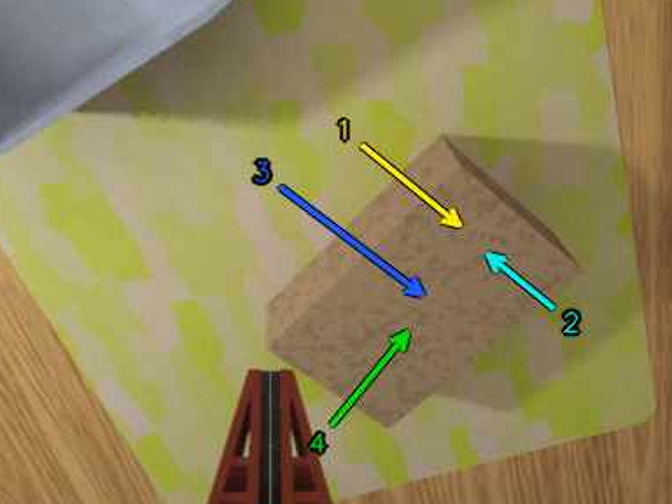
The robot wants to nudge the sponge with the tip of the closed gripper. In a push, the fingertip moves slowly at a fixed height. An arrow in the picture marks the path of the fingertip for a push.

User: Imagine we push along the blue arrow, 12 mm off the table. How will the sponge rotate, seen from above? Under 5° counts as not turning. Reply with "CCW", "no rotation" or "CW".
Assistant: no rotation
